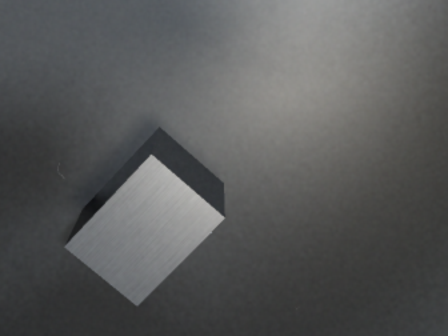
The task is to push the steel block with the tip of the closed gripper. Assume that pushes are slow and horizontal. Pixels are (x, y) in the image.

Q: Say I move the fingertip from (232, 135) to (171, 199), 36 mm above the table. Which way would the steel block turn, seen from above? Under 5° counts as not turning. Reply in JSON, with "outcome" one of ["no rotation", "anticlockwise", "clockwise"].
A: {"outcome": "no rotation"}
